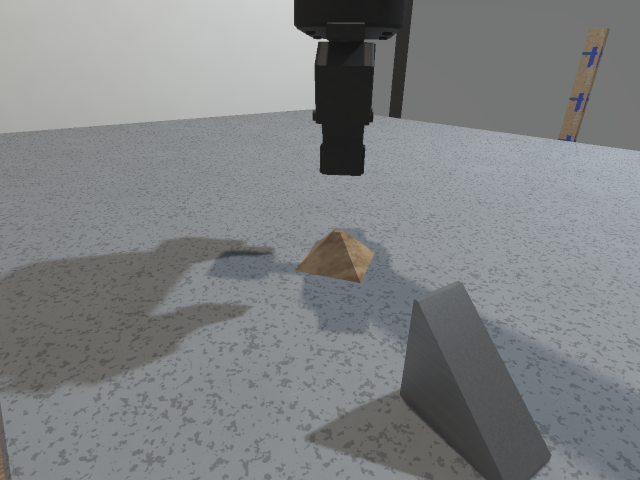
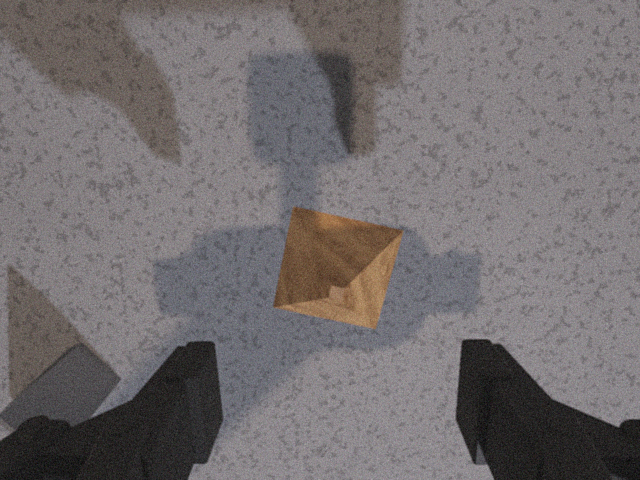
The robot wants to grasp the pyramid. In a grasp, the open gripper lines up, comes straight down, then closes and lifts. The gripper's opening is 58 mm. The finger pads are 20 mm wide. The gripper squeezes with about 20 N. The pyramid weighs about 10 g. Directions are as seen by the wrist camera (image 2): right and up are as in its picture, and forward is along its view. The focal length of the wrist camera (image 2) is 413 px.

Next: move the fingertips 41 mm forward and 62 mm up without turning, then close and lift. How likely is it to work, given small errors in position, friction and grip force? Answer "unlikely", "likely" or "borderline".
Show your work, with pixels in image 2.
Open fingertips: (249, 161) and (417, 157)
Their height above the table: 14 mm
Way in: clear.
Between the pads: nothing. They close 24 mm to the side of it.
Answer: unlikely
